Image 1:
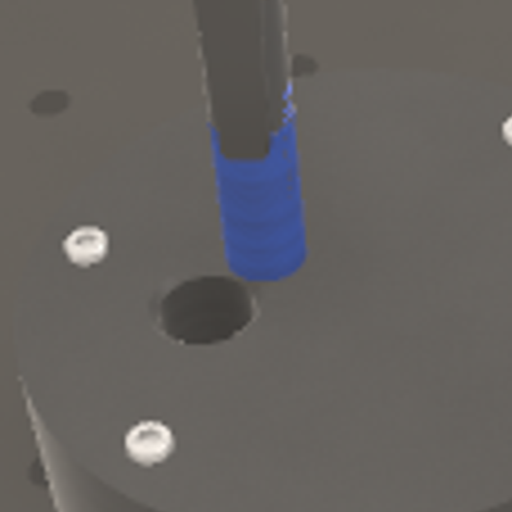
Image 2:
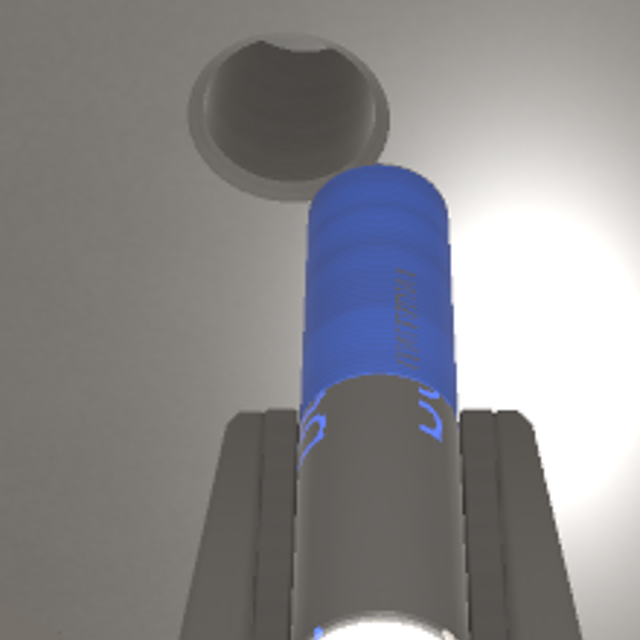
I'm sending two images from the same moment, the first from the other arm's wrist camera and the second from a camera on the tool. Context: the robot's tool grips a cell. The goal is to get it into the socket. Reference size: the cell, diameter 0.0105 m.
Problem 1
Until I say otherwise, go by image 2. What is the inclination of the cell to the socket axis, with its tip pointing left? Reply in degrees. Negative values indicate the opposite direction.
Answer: 2
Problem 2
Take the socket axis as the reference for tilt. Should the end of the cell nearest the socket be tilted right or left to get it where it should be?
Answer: right
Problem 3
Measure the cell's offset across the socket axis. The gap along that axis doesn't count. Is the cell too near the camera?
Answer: No
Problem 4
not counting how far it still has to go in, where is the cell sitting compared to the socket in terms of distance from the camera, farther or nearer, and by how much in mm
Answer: farther, 7.1 mm
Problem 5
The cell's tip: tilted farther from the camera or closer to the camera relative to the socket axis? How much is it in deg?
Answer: closer, 2 deg
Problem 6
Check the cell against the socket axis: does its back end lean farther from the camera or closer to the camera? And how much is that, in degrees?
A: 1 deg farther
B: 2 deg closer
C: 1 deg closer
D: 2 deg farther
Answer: D
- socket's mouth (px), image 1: (205, 303)
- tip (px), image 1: (266, 257)
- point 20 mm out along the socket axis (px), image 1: (183, 185)
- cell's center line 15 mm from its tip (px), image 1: (256, 166)
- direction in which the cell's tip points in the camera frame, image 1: [0.01, 0.68, 0.73]
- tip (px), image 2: (378, 217)
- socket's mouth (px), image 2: (288, 119)
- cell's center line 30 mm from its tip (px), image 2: (379, 505)
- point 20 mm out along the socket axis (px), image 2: (271, 285)
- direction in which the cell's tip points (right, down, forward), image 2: [0.02, -0.57, 0.82]
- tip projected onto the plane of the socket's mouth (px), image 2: (378, 205)
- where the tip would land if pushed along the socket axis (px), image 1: (268, 266)
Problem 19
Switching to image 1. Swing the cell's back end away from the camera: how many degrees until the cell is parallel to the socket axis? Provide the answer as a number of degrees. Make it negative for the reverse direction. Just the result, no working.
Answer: -1
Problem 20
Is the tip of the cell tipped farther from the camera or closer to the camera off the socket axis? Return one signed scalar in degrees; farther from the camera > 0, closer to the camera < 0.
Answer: -1
